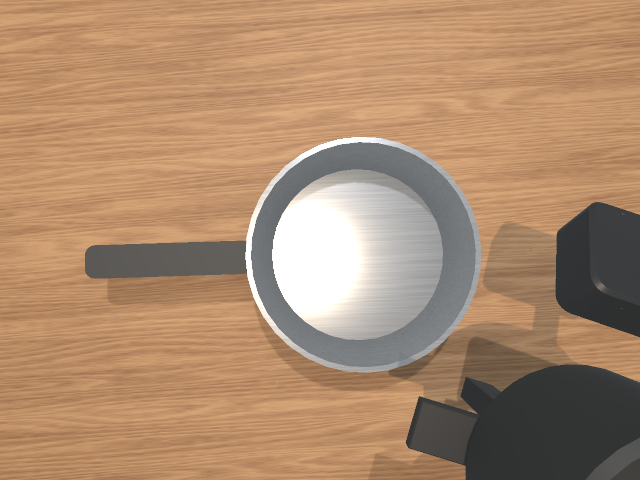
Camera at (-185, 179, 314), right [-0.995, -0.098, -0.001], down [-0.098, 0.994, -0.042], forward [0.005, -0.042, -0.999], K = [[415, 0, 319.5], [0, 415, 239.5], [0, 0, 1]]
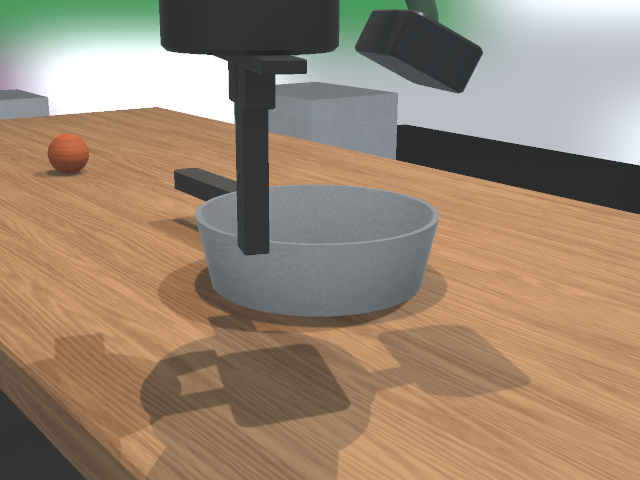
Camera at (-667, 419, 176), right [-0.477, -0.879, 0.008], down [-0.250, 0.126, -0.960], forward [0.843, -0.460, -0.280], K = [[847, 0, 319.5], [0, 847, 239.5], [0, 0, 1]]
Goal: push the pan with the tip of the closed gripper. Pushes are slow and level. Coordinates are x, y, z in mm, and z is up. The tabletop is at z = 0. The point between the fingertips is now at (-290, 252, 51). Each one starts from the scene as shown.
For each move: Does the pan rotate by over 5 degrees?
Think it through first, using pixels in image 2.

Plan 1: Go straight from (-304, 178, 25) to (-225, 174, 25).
Center of mass: (310, 252)
Path: (389, 284) to (325, 246)
Looking along the push, its line passes 1 mm right of the center of mass.
That leaves almost no lever to turn it.
Answer: No

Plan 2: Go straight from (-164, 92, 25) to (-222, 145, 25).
Center of mass: (310, 252)
Path: (384, 209) to (362, 238)
Looking along the push, its line passes 33 mm left of the center of mass.
Pushing on the left turns it clockwise.
Answer: Yes

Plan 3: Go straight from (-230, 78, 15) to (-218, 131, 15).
Center of mass: (310, 252)
Path: (453, 243) to (377, 249)
Looking along the push, its line passes 2 mm left of the center of mass.
That leaves almost no lever to turn it.
Answer: No
